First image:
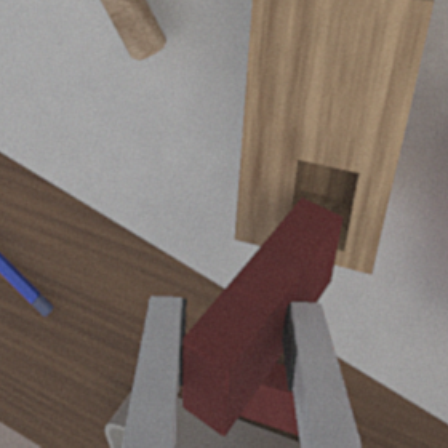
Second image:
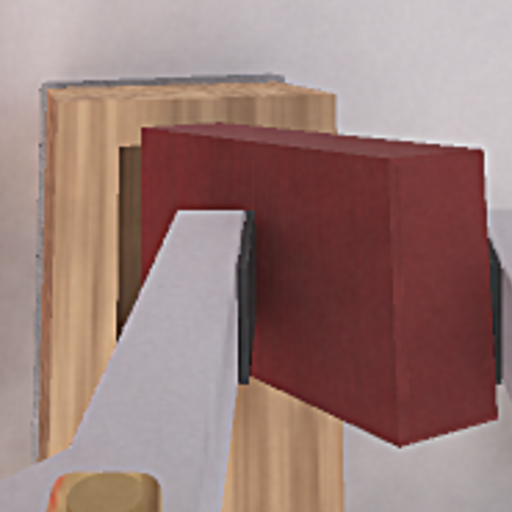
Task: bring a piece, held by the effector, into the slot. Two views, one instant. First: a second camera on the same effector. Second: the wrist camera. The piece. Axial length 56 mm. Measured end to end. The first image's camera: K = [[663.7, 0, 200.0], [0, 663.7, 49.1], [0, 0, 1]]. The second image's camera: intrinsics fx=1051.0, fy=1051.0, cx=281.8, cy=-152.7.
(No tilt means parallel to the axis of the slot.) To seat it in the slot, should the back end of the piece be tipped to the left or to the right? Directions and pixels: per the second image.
left
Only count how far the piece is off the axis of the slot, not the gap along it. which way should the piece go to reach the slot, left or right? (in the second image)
right
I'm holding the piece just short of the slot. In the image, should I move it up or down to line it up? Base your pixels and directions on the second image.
down
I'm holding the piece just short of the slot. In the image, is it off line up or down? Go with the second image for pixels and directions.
up
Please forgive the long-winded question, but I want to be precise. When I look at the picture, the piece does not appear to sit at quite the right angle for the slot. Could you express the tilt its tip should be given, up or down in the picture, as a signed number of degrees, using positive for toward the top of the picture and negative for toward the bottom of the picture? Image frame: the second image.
+2°
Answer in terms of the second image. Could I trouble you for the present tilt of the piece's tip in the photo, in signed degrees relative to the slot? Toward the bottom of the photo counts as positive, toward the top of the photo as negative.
+2°
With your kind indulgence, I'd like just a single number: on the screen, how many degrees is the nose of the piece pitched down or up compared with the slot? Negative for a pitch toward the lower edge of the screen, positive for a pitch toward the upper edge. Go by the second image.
-2°
